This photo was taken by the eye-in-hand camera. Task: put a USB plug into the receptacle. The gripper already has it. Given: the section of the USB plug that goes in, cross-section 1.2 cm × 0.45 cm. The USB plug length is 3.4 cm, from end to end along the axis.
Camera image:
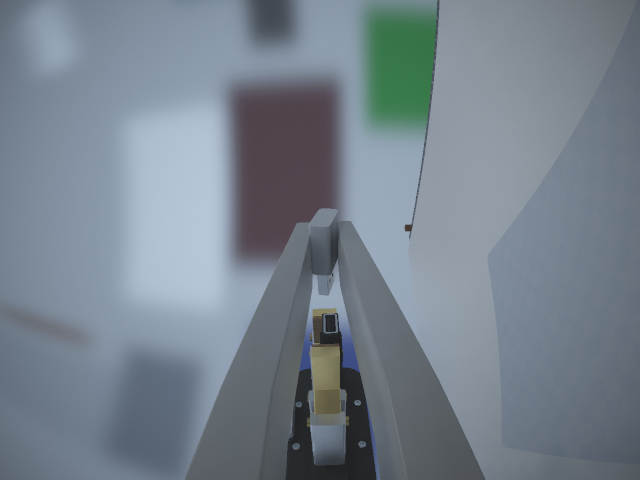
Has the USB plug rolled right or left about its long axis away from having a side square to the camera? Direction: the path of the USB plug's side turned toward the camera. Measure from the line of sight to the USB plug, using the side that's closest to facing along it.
Left

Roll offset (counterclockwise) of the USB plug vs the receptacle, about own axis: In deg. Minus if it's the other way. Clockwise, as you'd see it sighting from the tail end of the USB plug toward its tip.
-15

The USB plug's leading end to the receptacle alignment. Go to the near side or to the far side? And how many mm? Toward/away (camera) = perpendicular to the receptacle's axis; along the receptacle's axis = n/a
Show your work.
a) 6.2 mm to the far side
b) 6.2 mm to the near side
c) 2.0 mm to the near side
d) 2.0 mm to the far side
Tip at (326, 287), receptacle at (330, 323)
Gap along the axis ≈ 19.1 mm
Pushed straight in, it lands at (327, 320)
Its miss has a component of 2.8 px to the far side
Scale that way ≈ 1.38 px/mm
Offset = 2.8 / 1.38 = 2.0 mm
Final answer: c

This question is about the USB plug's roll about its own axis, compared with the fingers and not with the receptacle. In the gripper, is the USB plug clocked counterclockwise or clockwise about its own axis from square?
Clockwise
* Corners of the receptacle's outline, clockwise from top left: (325, 315), (335, 314), (336, 331), (325, 332)
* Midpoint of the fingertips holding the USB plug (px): (324, 245)
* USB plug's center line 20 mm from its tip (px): (325, 247)
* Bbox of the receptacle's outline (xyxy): [325, 314, 336, 332]
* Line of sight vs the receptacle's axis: 49°
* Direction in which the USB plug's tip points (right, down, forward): [0.04, 0.90, 0.43]
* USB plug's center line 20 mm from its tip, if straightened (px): (325, 247)
